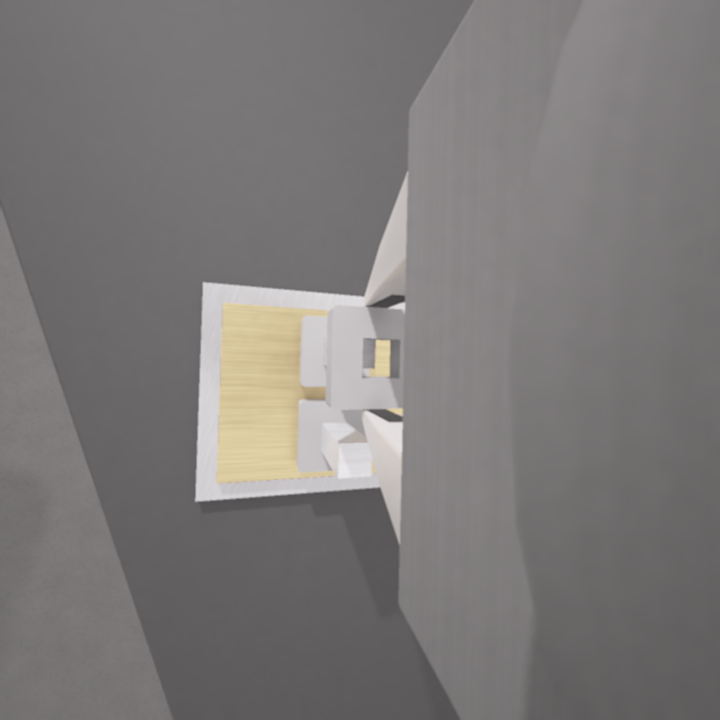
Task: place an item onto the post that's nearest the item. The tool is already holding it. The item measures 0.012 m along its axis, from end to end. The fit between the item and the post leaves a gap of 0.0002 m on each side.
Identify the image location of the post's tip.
[359, 351]

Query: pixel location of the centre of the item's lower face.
[372, 358]

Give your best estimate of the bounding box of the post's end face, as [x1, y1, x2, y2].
[342, 333, 376, 368]

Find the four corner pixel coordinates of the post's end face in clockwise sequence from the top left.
[343, 333], [376, 334], [375, 368], [342, 367]

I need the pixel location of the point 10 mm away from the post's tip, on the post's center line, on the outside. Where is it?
[365, 350]

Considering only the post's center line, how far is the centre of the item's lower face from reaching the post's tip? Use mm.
8 mm

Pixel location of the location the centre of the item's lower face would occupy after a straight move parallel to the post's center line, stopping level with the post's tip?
[367, 358]

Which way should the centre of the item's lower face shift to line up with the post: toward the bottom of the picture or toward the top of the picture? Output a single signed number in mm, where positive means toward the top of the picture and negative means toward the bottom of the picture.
3

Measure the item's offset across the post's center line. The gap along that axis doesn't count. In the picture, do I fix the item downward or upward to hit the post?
Fix it upward in the picture.

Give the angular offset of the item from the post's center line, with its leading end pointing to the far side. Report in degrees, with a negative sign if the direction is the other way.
0

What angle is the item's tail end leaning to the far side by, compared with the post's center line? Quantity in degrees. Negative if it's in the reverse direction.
0

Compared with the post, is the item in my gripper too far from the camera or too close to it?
It's too far from the camera.

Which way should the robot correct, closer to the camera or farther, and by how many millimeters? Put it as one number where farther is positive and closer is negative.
-4 mm
